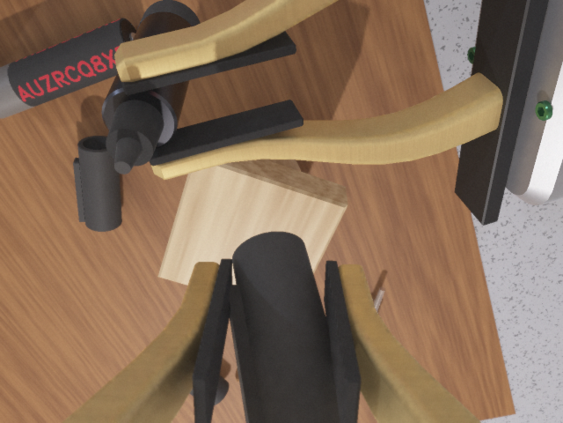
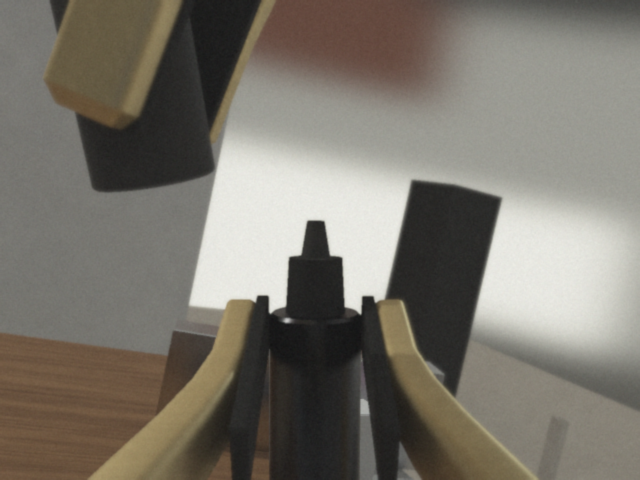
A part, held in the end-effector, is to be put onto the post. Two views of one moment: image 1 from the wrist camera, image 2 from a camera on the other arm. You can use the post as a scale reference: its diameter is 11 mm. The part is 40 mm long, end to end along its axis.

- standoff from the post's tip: 0.0064 m
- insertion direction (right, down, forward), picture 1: [0.01, -0.69, 0.72]
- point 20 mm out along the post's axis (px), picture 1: (96, 240)
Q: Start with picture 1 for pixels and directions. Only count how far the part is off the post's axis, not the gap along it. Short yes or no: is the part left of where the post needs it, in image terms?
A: No
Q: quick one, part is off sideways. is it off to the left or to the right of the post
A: to the right
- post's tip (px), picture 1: (122, 168)
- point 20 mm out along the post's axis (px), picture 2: (316, 108)
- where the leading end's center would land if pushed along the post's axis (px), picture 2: (156, 226)
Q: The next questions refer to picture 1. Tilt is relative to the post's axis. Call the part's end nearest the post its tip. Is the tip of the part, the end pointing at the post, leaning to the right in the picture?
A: No
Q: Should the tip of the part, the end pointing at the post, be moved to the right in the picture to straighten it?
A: Yes
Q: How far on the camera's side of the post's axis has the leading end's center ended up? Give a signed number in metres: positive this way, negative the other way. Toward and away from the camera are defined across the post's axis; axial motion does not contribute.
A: -0.0112
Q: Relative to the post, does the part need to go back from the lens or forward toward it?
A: Forward toward the lens, 11.2 mm.
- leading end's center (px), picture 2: (155, 179)
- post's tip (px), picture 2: (315, 220)
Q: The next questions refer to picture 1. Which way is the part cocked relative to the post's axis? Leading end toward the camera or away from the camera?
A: toward
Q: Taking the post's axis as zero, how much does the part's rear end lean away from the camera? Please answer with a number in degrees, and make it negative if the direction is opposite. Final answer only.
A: 3
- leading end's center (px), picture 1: (268, 254)
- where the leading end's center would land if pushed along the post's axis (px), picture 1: (269, 232)
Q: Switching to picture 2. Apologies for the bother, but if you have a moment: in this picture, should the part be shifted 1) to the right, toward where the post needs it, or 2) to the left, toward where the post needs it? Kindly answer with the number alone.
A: 1
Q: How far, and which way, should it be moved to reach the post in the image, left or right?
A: 24.6 mm right
